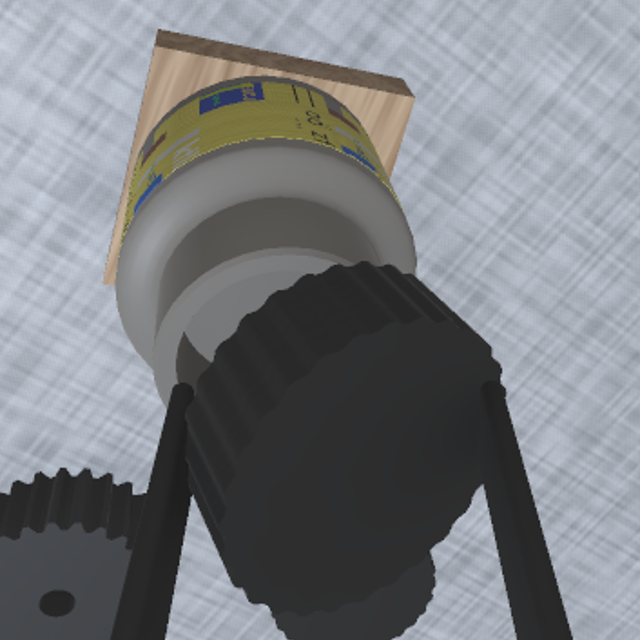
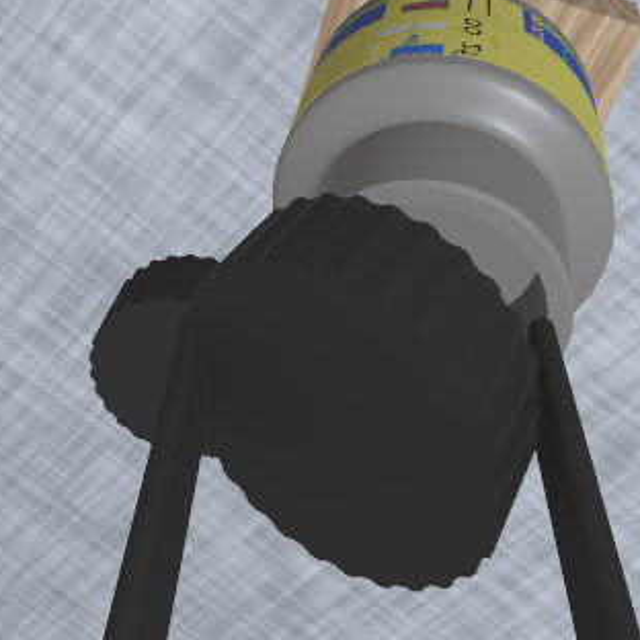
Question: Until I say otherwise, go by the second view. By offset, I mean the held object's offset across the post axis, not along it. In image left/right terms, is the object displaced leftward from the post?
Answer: Yes

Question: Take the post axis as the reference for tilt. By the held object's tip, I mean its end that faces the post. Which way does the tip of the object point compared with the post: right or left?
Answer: Right

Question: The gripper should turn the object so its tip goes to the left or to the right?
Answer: So the tip goes to the left.

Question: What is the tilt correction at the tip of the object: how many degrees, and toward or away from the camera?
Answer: 2° away from the camera

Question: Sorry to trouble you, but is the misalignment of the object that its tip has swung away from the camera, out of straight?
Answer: No
